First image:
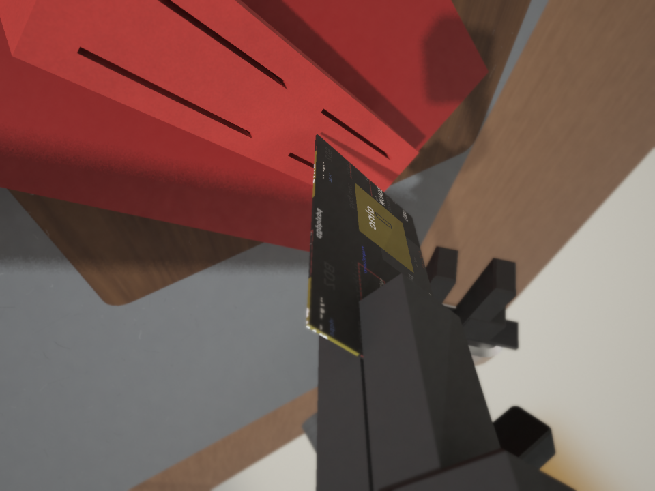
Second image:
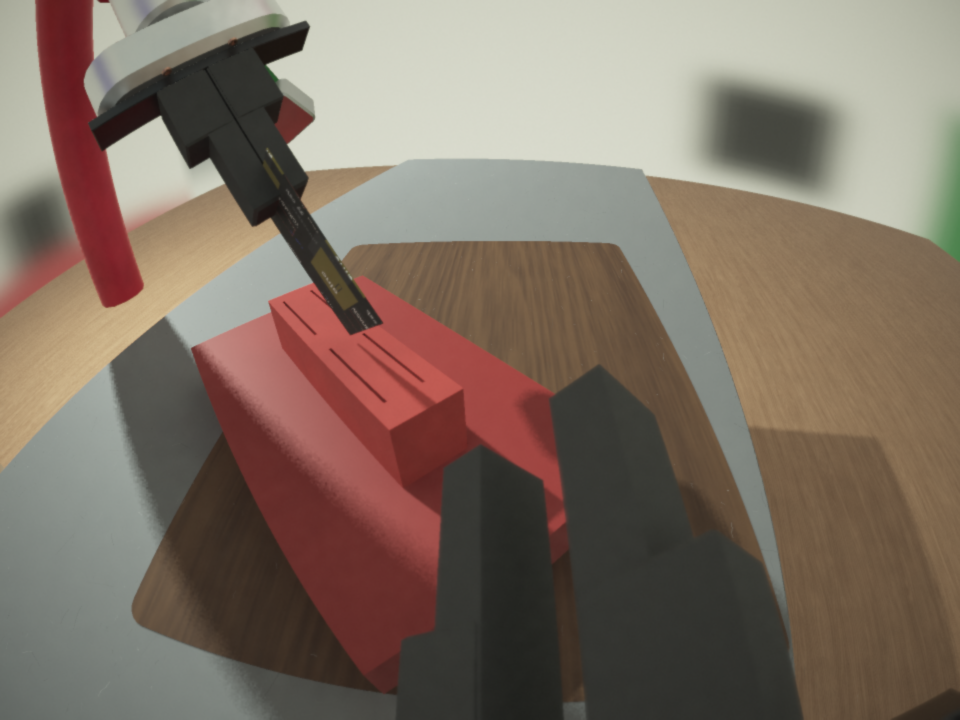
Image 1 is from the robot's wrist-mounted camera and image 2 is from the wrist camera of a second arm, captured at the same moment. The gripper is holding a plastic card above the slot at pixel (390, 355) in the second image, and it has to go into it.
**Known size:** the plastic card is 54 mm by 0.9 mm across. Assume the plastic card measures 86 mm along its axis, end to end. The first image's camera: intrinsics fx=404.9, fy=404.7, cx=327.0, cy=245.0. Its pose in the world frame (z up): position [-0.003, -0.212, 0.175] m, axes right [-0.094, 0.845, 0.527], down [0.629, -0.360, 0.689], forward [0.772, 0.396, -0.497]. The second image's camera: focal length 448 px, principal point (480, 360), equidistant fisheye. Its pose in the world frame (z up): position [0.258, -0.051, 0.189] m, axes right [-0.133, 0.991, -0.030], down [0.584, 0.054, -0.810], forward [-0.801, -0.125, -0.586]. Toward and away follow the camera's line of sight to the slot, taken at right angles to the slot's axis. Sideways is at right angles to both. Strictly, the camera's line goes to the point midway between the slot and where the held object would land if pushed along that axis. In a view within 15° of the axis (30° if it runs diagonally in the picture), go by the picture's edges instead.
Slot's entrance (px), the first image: (361, 137)
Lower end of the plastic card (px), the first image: (367, 179)
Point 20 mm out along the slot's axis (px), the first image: (391, 166)
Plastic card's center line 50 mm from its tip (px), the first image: (380, 268)
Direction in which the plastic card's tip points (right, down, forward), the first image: [0.00, -0.65, 0.76]
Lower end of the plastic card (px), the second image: (364, 330)
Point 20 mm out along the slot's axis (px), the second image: (384, 319)
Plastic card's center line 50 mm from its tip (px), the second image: (302, 238)
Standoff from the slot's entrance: 17.1 mm
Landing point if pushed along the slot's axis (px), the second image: (371, 361)
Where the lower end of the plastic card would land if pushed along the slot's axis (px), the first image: (343, 153)
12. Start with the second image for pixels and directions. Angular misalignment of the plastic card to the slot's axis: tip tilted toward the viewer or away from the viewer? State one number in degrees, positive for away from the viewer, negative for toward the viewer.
-25
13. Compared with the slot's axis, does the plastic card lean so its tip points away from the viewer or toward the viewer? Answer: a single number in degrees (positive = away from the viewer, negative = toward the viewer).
-25
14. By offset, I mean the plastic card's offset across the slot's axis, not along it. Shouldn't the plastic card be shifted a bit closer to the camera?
No
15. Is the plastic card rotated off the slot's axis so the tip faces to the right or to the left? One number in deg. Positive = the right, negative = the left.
+25
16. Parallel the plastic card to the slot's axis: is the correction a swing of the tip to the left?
Yes
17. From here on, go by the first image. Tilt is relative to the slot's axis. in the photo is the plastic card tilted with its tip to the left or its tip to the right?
right
